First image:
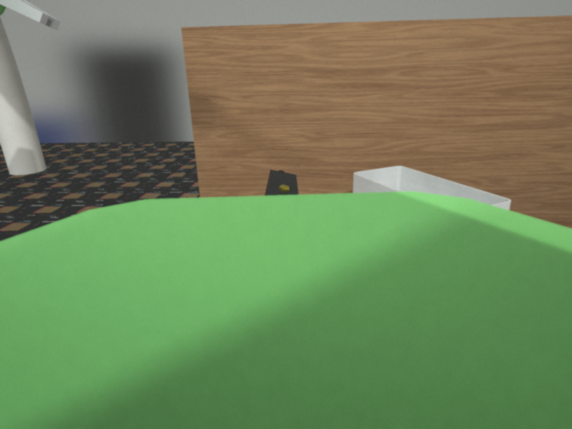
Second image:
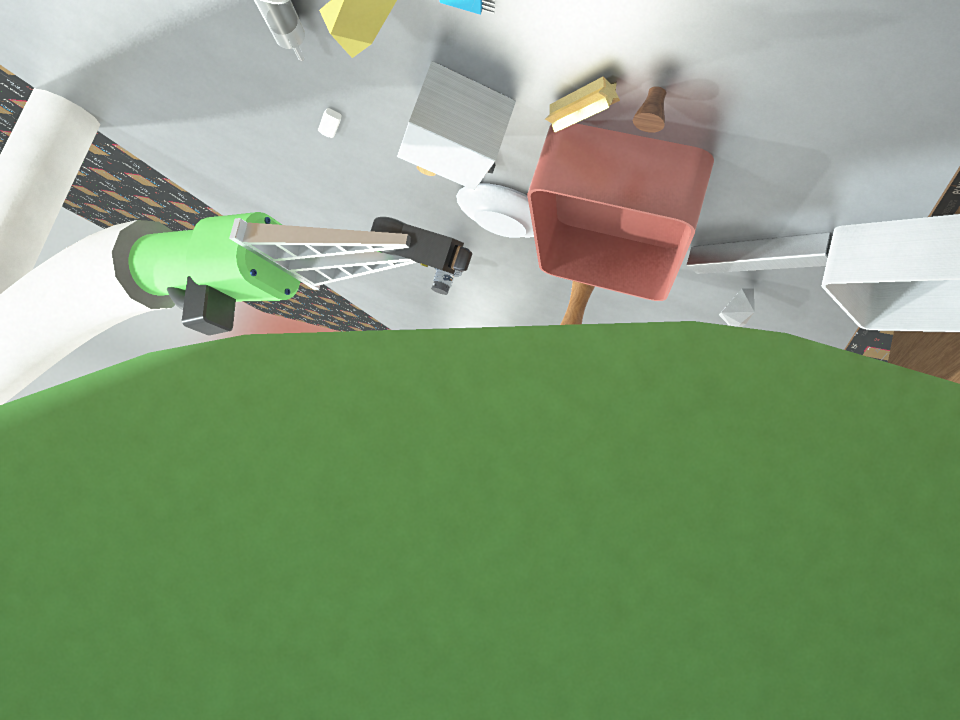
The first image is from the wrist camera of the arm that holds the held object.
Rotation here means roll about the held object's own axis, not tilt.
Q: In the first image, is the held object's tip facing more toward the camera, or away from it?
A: Away
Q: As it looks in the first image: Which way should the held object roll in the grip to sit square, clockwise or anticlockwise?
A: Anticlockwise
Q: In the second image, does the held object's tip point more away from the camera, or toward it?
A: Toward
